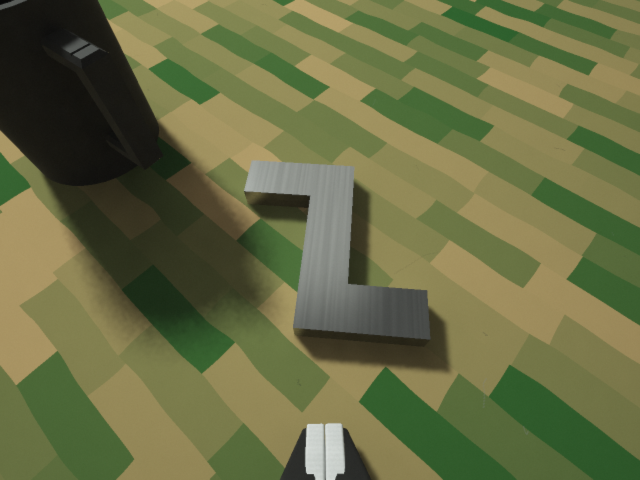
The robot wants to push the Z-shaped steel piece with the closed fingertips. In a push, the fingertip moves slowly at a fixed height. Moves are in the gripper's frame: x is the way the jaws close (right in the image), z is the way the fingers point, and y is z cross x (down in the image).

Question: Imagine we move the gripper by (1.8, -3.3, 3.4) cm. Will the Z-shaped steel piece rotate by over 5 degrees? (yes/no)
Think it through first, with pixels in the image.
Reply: The push goes from (324, 430) to (365, 308).
In the image, it goes mostly up.
The center of mass is at (327, 242).
The push's line passes right of the center of mass.
Pushing up, right of the center of mass, turns it counterclockwise.
Answer: yes
